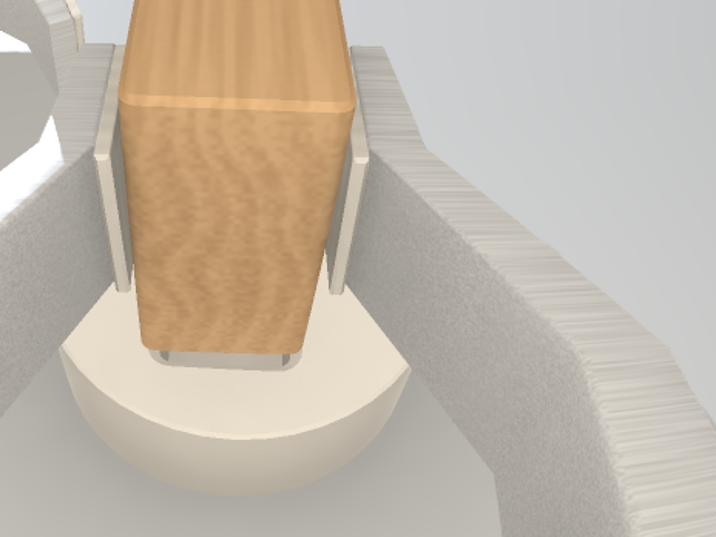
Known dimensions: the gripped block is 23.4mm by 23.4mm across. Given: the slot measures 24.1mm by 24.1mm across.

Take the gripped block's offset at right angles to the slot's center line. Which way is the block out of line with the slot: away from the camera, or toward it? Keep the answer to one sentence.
It is out of line toward the camera.

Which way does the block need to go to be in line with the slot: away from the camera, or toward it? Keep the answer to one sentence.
It needs to go away from the camera.

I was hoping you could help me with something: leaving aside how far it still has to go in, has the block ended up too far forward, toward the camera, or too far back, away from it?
forward

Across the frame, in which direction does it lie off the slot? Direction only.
left

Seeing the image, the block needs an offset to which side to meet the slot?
The right

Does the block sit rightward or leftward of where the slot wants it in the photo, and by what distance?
Leftward, 0.8 mm

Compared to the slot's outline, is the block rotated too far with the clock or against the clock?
against

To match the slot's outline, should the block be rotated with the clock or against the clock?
with
